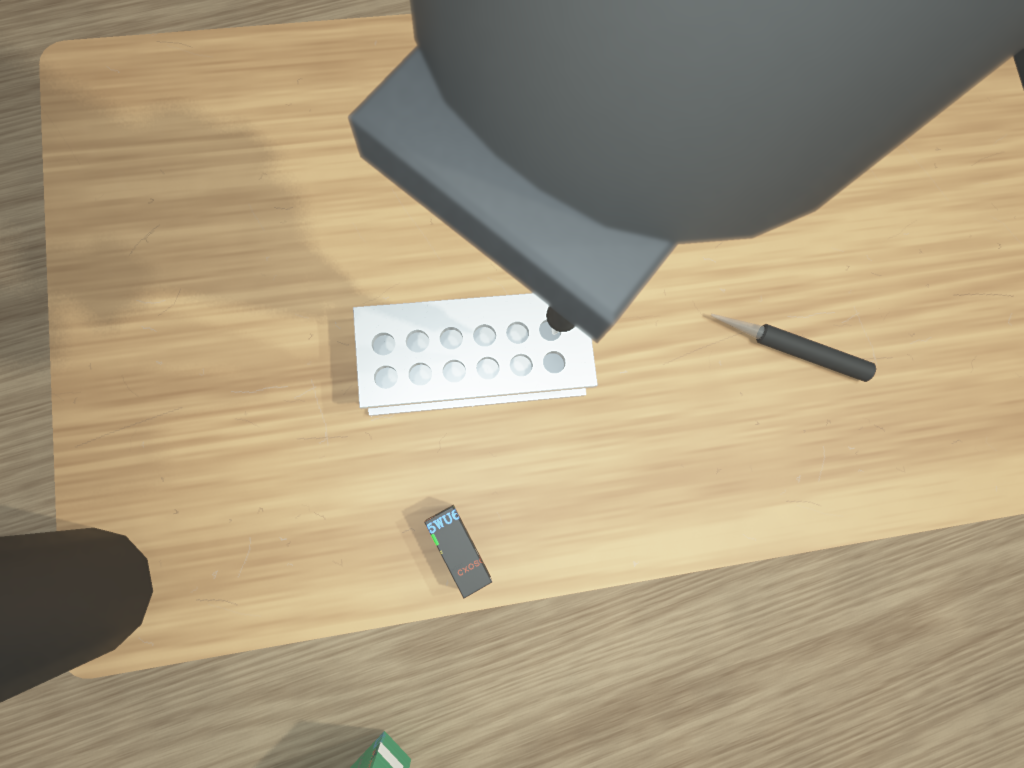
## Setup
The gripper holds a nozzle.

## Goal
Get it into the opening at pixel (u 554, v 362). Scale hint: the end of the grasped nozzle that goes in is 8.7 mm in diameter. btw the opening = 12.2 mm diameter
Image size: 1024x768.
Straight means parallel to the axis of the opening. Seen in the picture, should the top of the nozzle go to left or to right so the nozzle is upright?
right
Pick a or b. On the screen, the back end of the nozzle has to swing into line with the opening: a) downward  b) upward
b
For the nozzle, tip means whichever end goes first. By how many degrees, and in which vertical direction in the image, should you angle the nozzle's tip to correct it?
3.2° down
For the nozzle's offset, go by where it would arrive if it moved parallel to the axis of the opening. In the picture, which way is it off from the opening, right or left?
left
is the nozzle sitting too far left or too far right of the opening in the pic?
too far left
